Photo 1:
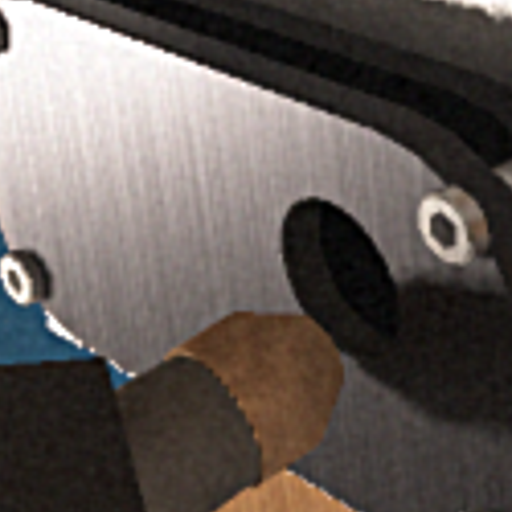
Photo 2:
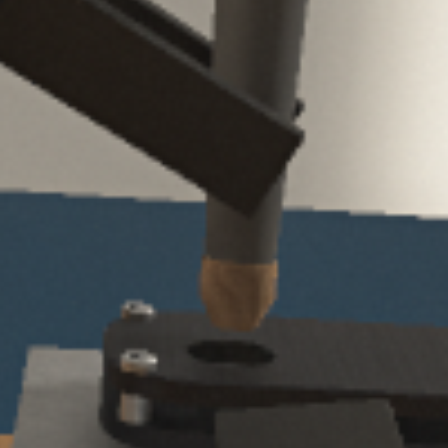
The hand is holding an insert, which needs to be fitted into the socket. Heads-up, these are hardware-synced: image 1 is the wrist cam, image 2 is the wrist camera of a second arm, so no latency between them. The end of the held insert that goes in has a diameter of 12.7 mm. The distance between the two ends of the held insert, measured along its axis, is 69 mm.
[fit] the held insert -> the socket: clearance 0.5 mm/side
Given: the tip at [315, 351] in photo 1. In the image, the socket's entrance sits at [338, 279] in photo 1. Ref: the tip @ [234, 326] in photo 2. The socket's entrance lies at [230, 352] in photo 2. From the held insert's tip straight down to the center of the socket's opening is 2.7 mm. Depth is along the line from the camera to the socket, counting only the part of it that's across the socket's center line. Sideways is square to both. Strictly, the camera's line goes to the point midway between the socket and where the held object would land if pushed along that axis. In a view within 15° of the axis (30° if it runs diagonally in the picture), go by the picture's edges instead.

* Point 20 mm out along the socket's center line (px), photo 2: [240, 233]
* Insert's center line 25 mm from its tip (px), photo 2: [246, 176]
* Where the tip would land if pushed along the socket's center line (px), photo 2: [232, 342]
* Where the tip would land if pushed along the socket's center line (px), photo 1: [340, 338]
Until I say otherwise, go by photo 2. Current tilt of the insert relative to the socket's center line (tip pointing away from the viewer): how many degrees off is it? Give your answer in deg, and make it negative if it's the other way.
-7
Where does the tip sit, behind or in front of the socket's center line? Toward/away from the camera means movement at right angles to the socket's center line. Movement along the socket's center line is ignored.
Behind
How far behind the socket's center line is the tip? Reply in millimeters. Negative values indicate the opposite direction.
5.9
